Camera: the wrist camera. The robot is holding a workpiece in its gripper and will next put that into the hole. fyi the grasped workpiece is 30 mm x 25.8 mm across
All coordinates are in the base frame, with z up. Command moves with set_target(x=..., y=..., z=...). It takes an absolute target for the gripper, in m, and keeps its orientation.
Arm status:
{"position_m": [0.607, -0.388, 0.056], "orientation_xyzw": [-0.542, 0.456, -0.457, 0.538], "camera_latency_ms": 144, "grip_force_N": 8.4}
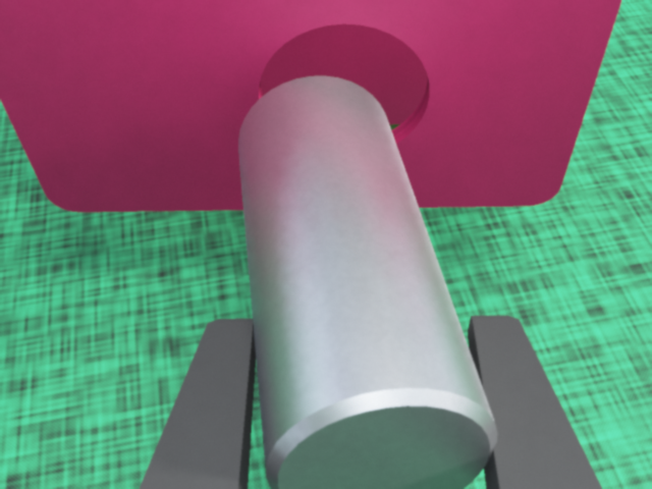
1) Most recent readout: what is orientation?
[-0.542, 0.456, -0.457, 0.538]
